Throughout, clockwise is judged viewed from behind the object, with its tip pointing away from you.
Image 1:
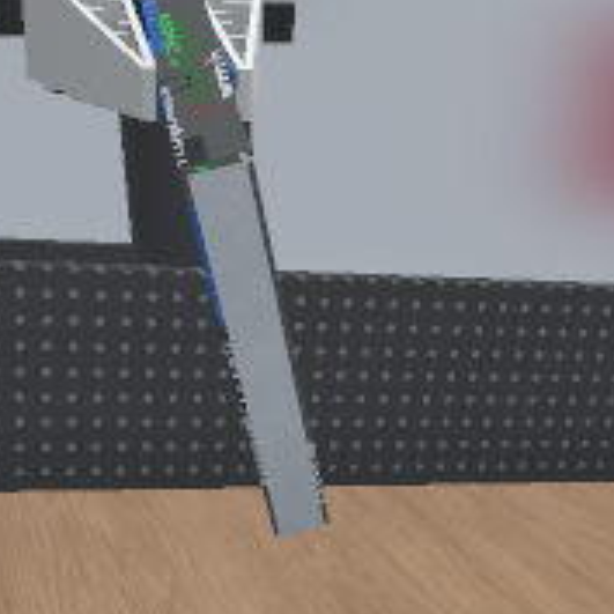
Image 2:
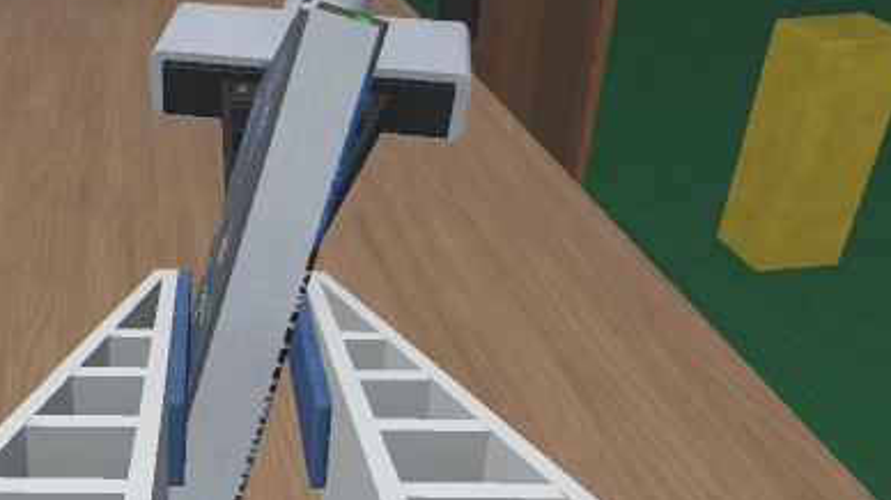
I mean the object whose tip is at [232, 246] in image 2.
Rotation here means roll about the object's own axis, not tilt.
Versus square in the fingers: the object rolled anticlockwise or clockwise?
clockwise
